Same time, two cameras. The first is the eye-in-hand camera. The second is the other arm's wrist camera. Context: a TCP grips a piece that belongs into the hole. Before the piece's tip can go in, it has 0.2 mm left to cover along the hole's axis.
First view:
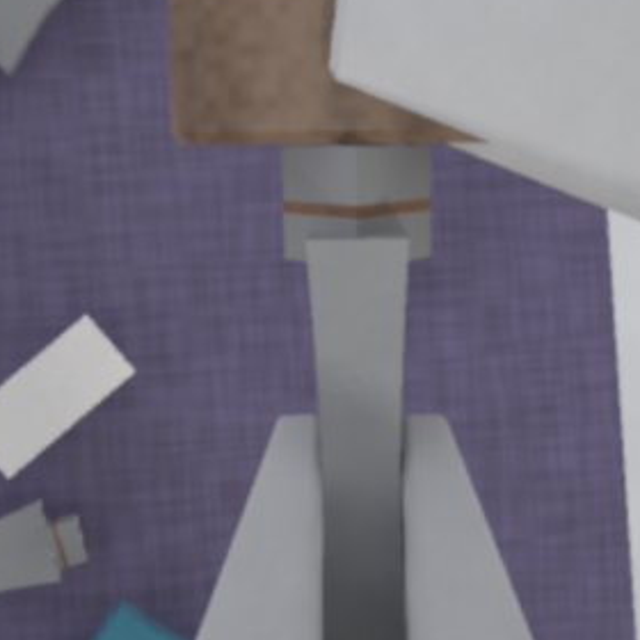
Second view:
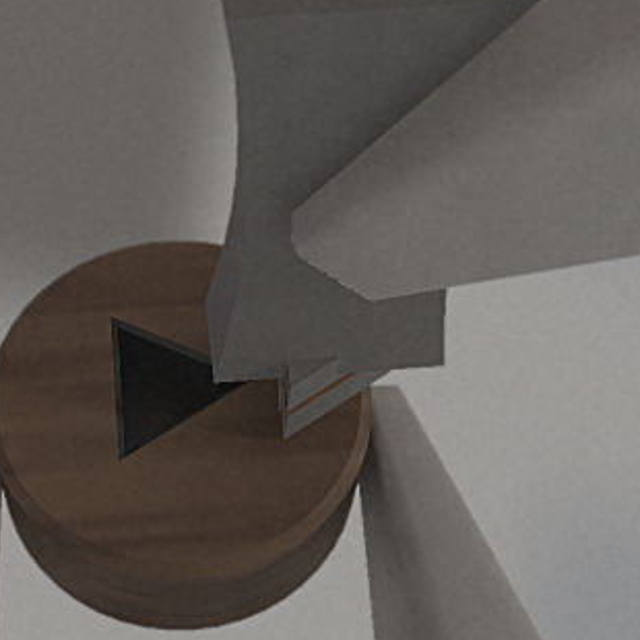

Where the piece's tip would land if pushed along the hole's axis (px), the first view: (355, 143)

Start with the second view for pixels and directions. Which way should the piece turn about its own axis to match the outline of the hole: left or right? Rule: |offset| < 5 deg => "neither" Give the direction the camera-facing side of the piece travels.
neither

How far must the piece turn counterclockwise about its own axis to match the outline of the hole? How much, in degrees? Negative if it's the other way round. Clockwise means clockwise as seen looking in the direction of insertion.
0
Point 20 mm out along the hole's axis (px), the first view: (353, 324)
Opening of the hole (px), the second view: (162, 382)

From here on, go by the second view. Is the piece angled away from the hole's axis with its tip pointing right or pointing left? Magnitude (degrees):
0 deg
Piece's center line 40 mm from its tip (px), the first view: (362, 542)
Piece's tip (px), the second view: (316, 375)
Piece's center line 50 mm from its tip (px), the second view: (372, 29)
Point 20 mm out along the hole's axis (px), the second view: (159, 273)
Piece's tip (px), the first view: (355, 145)
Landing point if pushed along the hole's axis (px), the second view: (315, 376)

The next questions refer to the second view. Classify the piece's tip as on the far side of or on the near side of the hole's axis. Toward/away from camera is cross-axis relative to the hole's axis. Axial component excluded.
Far side

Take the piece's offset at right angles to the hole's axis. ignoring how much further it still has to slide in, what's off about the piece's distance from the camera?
it's too far

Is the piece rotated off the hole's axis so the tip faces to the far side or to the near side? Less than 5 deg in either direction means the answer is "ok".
ok
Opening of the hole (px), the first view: (351, 142)

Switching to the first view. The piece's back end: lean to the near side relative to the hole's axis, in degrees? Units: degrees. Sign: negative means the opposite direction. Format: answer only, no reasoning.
0

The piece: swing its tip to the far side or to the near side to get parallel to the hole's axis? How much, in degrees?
0 deg
